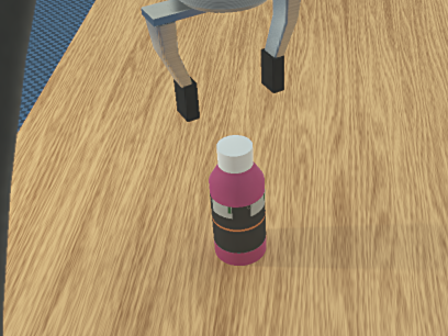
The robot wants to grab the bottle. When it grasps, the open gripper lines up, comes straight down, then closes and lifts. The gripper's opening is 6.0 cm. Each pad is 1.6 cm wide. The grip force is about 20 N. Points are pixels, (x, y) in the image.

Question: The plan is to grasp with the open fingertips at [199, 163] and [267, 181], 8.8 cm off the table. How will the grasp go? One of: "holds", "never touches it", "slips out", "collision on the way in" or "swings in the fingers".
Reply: holds
